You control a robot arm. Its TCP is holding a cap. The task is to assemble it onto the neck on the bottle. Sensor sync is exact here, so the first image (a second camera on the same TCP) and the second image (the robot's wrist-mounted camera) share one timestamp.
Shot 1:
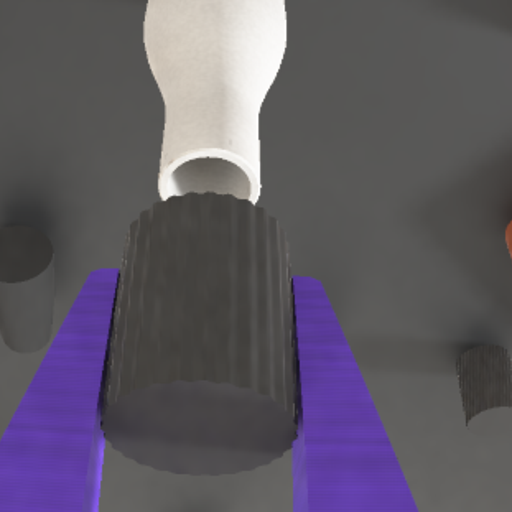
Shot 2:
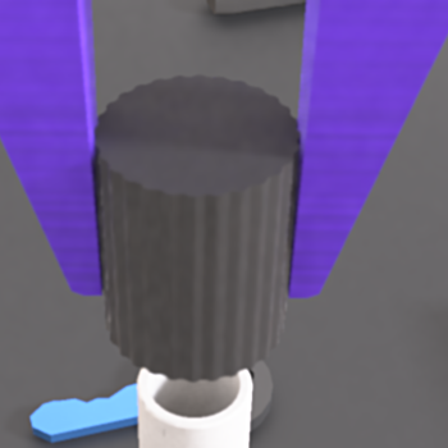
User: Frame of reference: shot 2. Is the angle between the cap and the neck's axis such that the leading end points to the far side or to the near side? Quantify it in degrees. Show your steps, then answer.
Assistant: If it were straight, the cap would be seen about 46° from end-on
It's seen about 46° from end-on
Its rear end leans 46 - 46 = 0°
Final answer: 0°
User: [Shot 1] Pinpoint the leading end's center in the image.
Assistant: (206, 252)
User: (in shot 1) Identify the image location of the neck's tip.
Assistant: (209, 189)
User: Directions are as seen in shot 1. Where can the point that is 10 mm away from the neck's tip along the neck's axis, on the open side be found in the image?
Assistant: (207, 241)
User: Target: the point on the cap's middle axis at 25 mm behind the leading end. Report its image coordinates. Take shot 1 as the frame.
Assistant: (199, 426)
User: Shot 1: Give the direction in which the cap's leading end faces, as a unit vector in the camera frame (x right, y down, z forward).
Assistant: [0.04, -0.78, 0.63]
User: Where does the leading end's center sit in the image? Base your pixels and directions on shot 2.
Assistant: (195, 315)
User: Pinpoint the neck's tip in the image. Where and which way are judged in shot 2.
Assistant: (194, 383)
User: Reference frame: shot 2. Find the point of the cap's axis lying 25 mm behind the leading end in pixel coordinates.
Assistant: (197, 139)
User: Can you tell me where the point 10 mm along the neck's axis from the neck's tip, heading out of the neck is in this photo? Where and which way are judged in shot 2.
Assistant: (195, 325)
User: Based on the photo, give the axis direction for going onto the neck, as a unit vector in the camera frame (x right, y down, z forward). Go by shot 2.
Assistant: [0.00, 0.72, 0.69]
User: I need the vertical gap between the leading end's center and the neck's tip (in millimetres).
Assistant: 11.7 mm
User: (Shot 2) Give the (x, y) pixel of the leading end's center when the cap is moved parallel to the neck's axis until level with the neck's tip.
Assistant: (194, 383)
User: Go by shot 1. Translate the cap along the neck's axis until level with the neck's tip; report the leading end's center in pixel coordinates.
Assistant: (209, 189)
